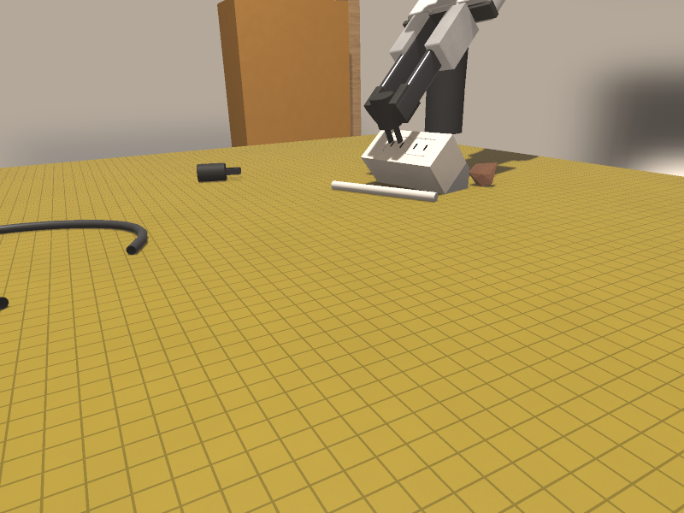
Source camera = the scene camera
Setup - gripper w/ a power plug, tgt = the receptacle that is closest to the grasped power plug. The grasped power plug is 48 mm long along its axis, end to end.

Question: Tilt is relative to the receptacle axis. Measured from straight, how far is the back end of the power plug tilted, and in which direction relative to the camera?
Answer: 14°, away from the camera

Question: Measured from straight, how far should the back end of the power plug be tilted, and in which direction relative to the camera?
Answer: 14°, toward the camera

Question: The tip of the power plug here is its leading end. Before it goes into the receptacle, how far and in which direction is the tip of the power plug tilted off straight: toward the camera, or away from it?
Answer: 14° toward the camera

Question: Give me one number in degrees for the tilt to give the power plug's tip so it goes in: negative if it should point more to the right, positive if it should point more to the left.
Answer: -12°

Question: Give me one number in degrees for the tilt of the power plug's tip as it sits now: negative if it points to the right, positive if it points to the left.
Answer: +12°
